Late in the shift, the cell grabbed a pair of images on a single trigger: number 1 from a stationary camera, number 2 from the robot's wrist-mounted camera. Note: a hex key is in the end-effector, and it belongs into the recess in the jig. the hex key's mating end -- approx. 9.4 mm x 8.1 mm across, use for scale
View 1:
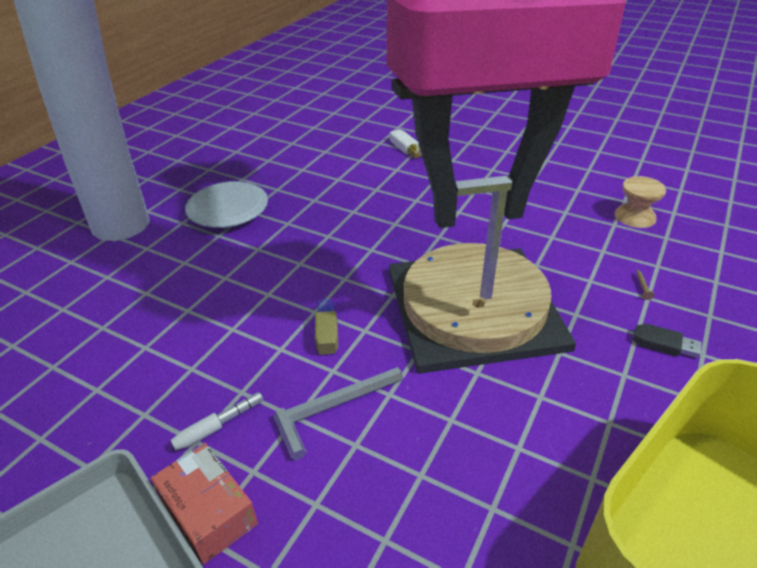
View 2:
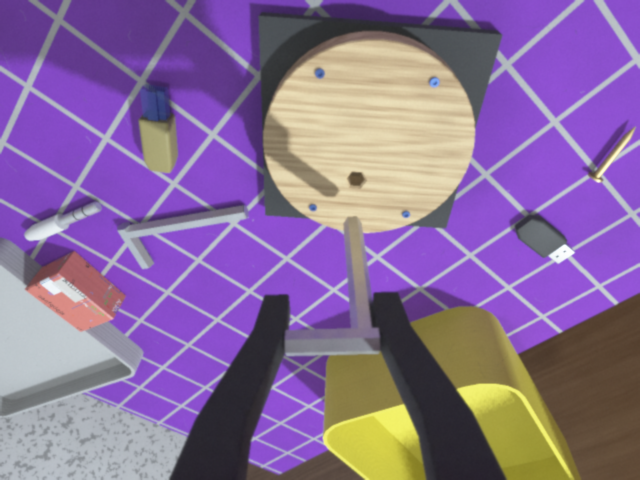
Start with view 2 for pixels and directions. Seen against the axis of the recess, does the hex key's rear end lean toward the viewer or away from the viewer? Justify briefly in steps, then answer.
If it were straight, the hex key would be seen about 36° from end-on
It's seen about 32° from end-on
Its rear end leans 36 - 32 = 4° toward the viewer, so its tip points away from the viewer
Answer: Toward
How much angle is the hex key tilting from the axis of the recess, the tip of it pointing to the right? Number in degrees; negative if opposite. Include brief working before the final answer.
Tip at [352, 222]
50 mm back along its center line: [359, 286]
If it were straight, that would be at [353, 293]
The difference has a component of 6.1 px to the right
At about 2.41 px/mm, that's 6.1 / 2.41 = 2.5 mm
Its rear end leans asin(2.5 / 50) = 3° that way, so its tip points to the left
Answer: -3
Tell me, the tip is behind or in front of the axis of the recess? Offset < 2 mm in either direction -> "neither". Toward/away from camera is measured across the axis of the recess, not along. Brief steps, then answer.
View 2: tip at [352, 222], recess at [355, 179]
View 1: tip at [485, 296], recess at [478, 302]
Let g be the gap along the axis, d the offset away from view 2's camera, and s the offset to the right in view 2
s ≈ -2.2 mm
In view 2 it looks 21.4 mm out along the axis: 0.51 g + 0.86 d + 0.01 s = 21.4
In view 1 it looks 4.6 mm out along the axis: 0.75 g - 0.59 d + 0.31 s = 4.6
Solving: g = 18.2 mm, d = 14.1 mm
Answer: Behind
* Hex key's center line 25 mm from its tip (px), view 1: [490, 264]
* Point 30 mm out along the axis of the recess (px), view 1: [481, 268]
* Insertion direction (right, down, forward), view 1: [0.02, 0.76, 0.65]
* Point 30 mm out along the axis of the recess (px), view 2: [356, 213]
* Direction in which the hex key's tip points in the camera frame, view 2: [-0.01, -0.55, 0.83]
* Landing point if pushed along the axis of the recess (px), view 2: [352, 202]
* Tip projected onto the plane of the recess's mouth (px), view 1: [483, 316]
